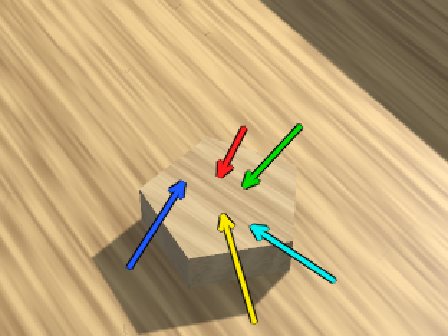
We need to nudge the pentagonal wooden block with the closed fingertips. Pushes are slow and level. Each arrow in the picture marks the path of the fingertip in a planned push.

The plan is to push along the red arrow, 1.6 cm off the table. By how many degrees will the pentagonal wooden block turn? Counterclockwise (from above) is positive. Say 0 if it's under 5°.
8
